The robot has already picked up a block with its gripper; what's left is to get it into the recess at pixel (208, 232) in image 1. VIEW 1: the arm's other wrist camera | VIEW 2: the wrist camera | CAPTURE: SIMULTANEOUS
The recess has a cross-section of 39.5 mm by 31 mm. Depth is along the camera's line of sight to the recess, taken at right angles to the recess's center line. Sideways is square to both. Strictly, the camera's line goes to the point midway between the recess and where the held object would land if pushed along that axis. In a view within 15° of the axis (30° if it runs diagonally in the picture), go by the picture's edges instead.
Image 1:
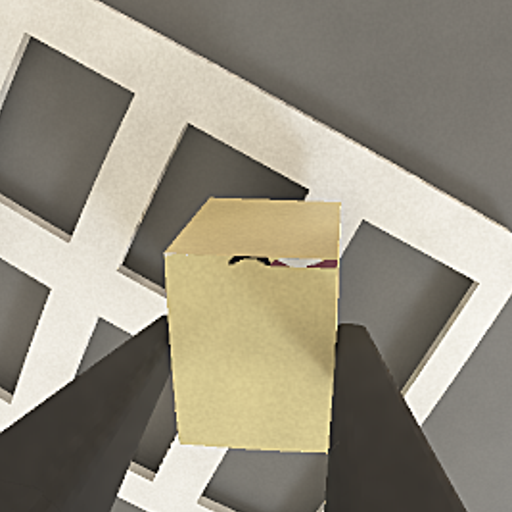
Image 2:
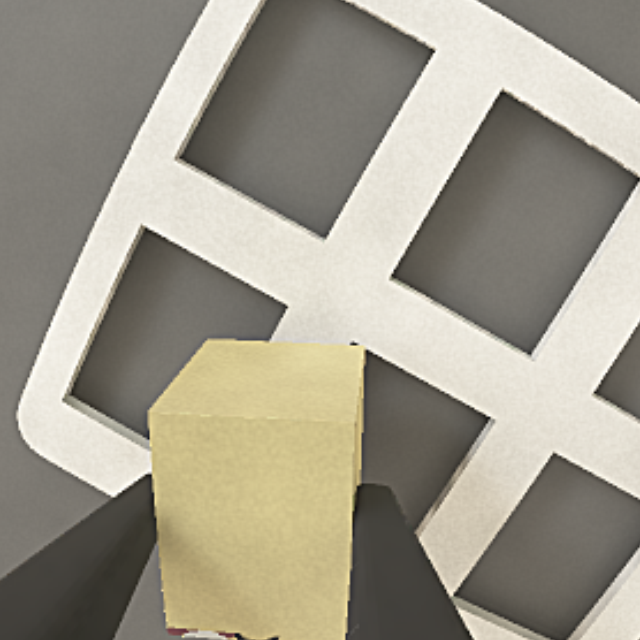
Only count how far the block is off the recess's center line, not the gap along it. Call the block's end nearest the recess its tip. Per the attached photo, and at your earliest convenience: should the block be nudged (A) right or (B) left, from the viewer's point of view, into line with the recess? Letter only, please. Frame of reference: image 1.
B

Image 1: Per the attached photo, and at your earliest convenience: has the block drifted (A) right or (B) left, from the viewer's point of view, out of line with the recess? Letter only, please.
A

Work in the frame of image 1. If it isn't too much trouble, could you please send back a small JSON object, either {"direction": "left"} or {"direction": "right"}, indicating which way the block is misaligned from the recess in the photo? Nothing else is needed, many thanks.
{"direction": "right"}

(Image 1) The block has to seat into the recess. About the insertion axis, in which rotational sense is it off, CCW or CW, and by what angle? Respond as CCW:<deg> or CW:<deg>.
CCW:27

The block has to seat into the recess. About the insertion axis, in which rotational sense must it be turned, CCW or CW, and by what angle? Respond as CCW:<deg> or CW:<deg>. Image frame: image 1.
CW:27
